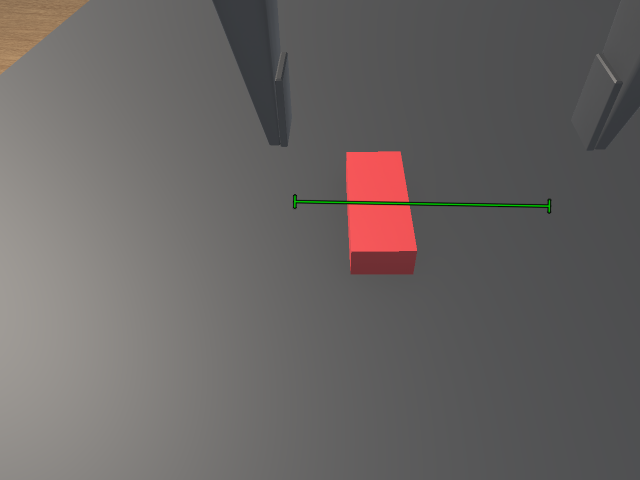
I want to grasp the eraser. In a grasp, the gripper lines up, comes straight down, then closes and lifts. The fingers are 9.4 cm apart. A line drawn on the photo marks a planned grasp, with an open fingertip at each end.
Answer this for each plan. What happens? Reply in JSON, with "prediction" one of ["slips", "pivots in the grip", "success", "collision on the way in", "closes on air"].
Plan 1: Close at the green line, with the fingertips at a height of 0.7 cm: {"prediction": "success"}
